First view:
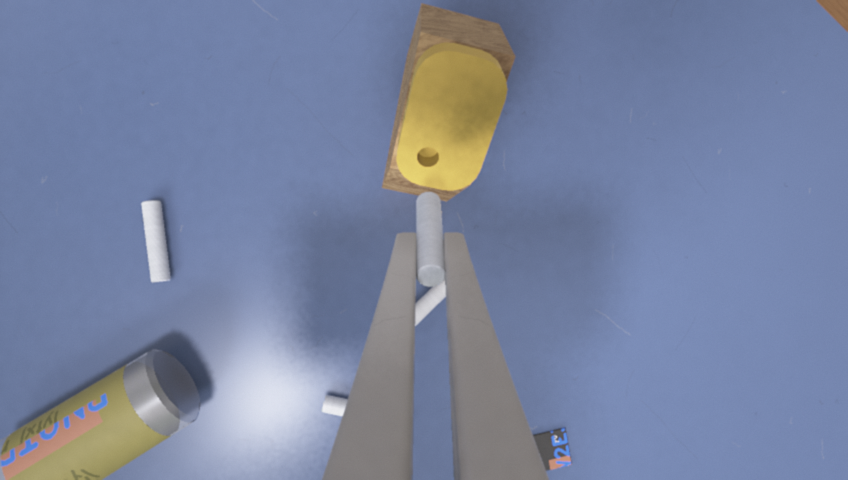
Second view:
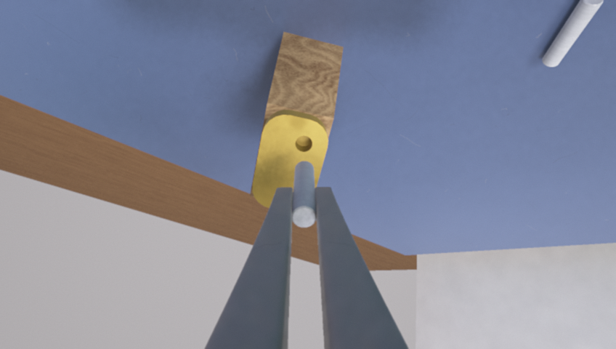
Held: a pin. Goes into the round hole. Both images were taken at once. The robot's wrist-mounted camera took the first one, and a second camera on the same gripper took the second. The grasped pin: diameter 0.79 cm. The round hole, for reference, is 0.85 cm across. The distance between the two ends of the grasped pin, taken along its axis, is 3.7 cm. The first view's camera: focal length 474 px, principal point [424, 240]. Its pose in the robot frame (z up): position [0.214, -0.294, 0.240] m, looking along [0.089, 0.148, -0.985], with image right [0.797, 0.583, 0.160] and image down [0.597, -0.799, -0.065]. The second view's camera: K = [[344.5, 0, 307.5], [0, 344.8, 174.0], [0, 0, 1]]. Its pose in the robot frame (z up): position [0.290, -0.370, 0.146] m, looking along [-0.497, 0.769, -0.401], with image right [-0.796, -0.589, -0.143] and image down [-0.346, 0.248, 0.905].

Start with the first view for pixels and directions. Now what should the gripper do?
It's lined up and straight, so slide it straight in.
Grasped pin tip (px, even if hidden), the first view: [428, 201]
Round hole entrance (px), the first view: [427, 157]
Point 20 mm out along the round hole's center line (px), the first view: [428, 184]
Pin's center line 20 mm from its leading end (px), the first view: [429, 238]
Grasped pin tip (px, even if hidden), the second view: [304, 169]
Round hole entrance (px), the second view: [303, 143]
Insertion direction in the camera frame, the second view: [-0.02, -0.42, 0.91]
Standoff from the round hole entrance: 30.9 mm
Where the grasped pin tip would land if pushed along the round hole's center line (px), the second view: [303, 143]
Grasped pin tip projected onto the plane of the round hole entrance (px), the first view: [427, 157]
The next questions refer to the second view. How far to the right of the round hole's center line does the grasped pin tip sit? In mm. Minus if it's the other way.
0.0
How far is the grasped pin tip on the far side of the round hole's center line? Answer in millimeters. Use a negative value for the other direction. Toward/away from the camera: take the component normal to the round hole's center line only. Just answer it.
0.0
